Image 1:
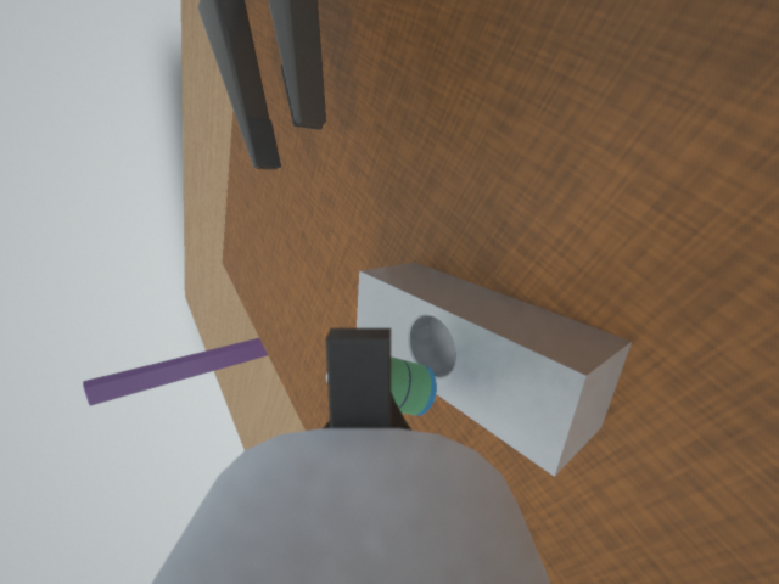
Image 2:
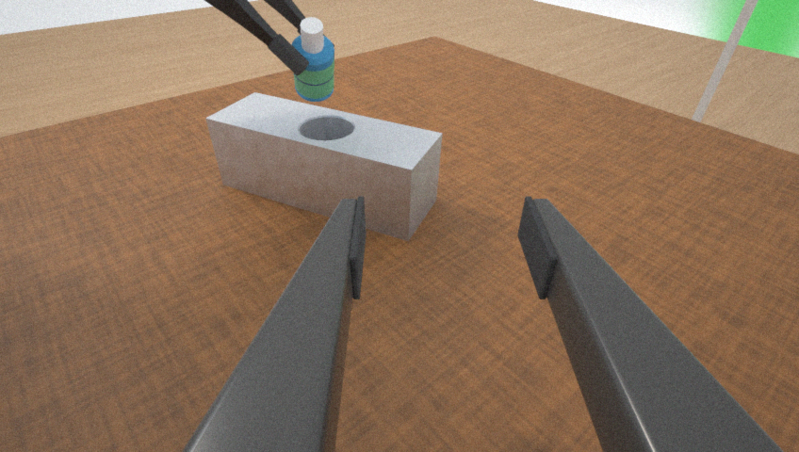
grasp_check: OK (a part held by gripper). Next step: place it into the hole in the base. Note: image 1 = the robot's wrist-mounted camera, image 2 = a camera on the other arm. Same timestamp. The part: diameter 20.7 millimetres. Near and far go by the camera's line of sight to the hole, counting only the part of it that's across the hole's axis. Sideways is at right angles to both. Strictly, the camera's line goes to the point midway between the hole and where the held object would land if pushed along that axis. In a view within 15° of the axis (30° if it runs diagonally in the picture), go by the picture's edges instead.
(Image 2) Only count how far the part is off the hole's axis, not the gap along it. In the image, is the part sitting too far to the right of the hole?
No

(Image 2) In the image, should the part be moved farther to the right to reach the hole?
Yes

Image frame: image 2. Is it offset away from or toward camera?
Away

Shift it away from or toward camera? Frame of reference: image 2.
Toward

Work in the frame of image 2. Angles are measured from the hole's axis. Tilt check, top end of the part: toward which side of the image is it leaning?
Right

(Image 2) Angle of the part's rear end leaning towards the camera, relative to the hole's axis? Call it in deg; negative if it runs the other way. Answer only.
29
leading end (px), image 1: (424, 390)
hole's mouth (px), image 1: (430, 346)
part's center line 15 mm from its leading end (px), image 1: (395, 384)
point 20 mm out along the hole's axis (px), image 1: (398, 359)
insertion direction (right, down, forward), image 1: [0.76, -0.16, 0.63]
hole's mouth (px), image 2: (326, 127)
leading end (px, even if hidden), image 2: (314, 89)
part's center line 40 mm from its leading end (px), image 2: (312, 30)
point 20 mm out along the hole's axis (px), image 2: (323, 91)
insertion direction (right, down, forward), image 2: [-0.02, 0.79, 0.62]
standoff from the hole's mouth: 1.53 cm
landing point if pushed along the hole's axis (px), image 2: (317, 115)
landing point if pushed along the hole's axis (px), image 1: (447, 379)
